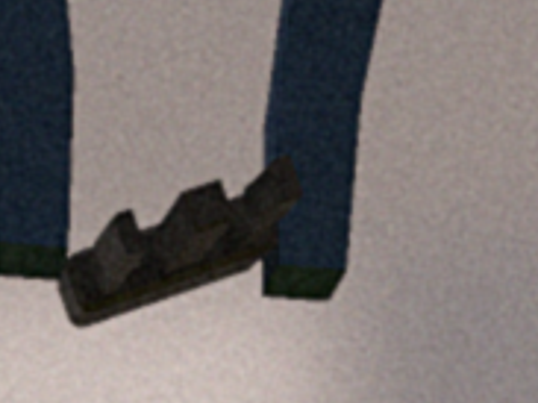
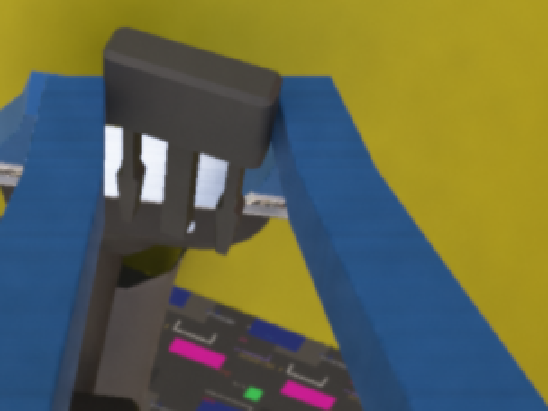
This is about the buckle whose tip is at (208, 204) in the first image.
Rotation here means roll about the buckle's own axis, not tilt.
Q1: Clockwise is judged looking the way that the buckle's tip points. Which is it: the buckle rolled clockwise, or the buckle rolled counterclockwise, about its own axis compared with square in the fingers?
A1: Clockwise
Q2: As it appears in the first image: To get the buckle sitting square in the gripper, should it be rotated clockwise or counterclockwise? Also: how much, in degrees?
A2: 23° clockwise
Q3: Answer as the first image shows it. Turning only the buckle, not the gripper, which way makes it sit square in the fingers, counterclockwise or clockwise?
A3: Clockwise
